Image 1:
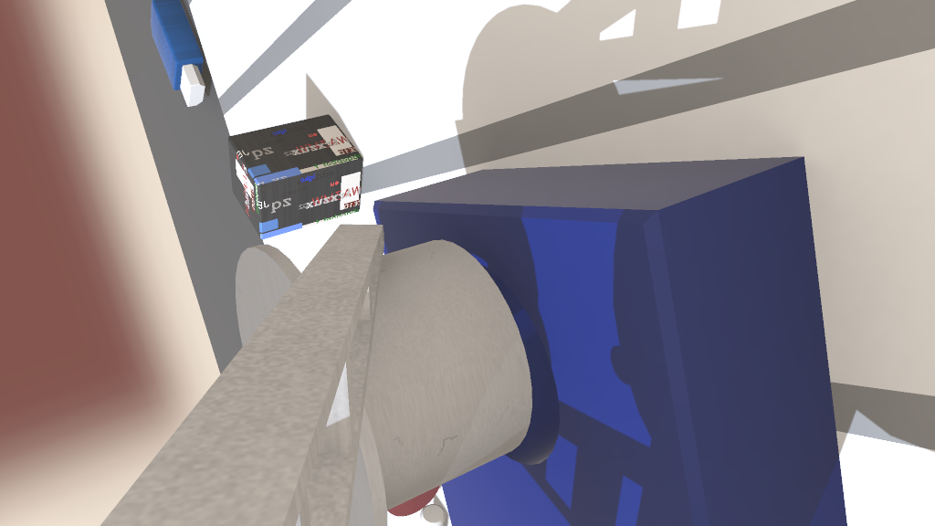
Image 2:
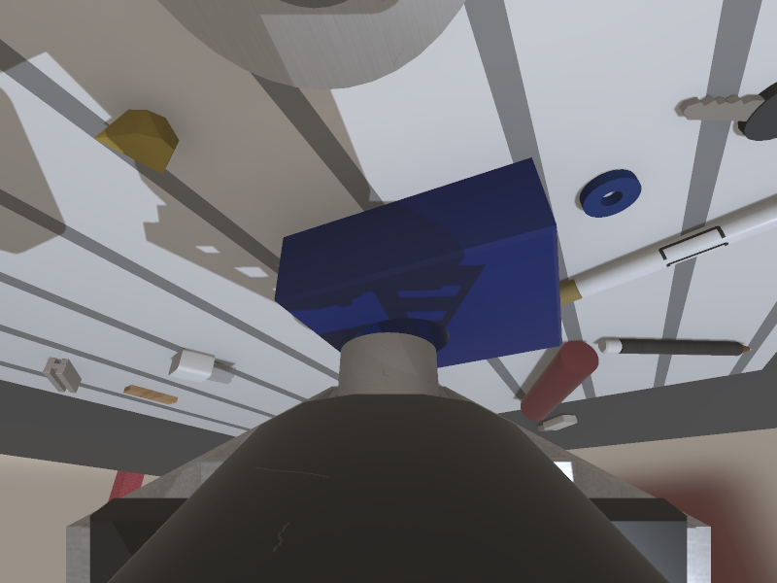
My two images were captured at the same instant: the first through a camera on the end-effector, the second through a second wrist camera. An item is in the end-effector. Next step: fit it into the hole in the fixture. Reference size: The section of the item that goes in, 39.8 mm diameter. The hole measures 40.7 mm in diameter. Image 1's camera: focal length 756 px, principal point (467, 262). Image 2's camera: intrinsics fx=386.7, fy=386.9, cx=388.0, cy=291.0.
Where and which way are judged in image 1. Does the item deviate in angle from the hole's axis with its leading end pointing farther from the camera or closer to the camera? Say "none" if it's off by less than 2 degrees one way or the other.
none
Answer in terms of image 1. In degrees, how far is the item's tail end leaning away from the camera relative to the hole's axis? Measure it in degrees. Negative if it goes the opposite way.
-1
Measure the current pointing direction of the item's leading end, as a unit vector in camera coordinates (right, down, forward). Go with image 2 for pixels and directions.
[0.00, -0.84, 0.54]
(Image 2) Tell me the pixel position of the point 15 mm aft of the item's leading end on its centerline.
(388, 389)
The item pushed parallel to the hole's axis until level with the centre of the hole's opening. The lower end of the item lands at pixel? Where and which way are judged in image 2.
(388, 341)
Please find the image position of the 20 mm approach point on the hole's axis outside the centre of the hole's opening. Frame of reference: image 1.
(395, 402)
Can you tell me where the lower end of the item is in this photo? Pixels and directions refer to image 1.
(463, 347)
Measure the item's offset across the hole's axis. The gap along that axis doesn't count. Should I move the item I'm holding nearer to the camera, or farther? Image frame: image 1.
I should move it farther.
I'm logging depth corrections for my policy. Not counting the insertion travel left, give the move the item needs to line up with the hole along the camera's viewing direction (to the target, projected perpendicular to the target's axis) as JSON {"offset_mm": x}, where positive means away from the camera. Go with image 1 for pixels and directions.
{"offset_mm": 3.9}
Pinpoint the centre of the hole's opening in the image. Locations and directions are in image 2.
(401, 341)
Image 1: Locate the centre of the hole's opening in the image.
(489, 361)
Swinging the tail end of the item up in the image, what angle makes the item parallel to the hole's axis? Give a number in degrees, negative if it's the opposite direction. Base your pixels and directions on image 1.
-2
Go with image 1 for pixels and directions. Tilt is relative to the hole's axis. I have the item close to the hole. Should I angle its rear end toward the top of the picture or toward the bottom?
Bottom
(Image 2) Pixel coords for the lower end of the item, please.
(388, 354)
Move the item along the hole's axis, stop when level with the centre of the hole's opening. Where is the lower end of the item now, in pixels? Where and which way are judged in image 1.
(489, 336)
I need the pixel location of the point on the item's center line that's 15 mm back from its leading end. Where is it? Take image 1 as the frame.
(390, 375)
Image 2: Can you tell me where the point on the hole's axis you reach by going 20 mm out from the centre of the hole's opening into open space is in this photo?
(404, 386)
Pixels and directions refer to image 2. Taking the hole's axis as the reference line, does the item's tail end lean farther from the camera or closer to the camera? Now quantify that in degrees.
0 degrees
